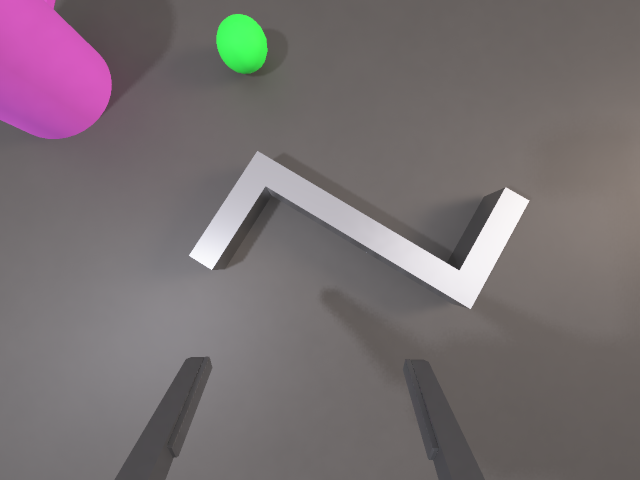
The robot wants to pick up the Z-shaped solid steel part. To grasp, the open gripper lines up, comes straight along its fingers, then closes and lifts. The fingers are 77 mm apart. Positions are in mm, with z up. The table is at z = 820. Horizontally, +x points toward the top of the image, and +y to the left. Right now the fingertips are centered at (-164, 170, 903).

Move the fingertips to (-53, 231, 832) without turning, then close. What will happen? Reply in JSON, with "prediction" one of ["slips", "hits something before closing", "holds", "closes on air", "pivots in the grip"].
{"prediction": "hits something before closing"}

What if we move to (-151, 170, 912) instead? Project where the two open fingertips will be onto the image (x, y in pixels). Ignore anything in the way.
(204, 333) and (409, 335)

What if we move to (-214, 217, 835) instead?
(175, 409) and (299, 410)
